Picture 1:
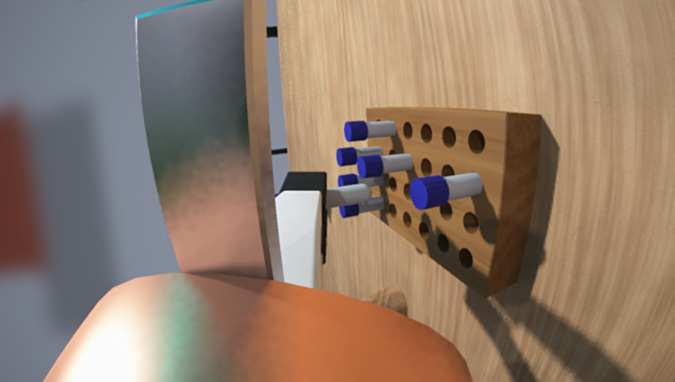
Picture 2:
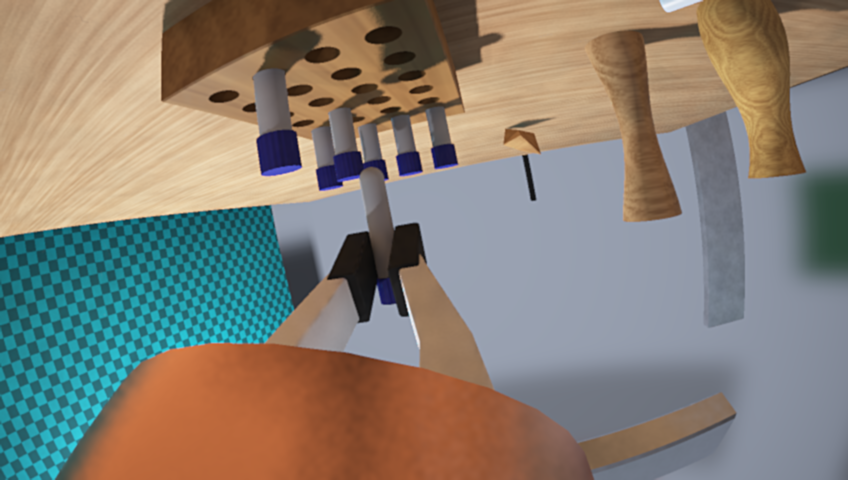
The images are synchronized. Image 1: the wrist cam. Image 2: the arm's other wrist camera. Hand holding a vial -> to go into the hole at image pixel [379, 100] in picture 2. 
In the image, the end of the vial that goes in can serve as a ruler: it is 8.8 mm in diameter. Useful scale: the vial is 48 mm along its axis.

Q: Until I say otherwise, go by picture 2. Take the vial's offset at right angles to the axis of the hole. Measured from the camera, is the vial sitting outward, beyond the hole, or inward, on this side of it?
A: Inward

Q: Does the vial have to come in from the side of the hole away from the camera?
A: No

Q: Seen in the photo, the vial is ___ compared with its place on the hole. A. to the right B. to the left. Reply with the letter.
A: B

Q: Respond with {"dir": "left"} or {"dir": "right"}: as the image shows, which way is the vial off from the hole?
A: {"dir": "left"}
